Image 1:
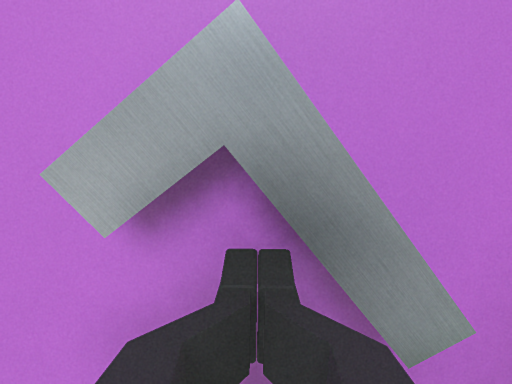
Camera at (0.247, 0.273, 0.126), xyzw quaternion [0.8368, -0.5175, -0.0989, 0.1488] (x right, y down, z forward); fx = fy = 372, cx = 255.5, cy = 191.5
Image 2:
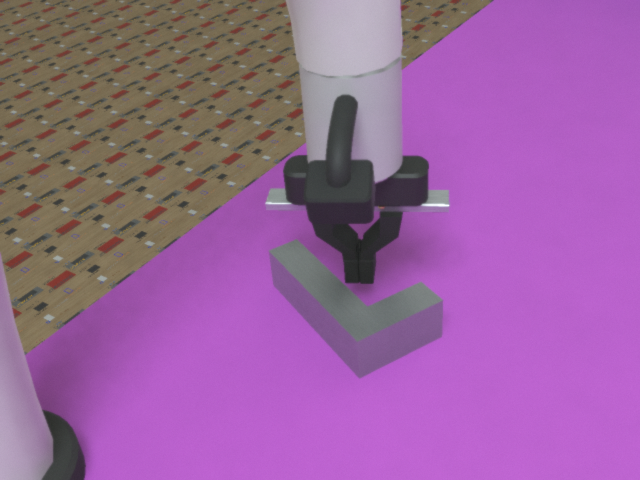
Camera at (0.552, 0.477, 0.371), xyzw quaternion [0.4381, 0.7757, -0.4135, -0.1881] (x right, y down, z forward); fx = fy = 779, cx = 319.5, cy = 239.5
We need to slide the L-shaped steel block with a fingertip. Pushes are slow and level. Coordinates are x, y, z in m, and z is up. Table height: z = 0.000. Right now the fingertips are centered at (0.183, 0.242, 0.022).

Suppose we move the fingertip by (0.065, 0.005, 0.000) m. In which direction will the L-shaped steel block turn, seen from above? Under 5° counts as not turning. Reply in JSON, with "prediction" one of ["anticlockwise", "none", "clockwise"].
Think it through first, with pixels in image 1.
The push goes from (257, 284) to (348, 95).
In image 1, it goes mostly up.
The center of mass is at (281, 182). Projected to the push's height, it's at (282, 188).
The push's line passes right of the center of mass.
Pushing up, right of the center of mass, turns it counterclockwise.
Answer: {"prediction": "anticlockwise"}
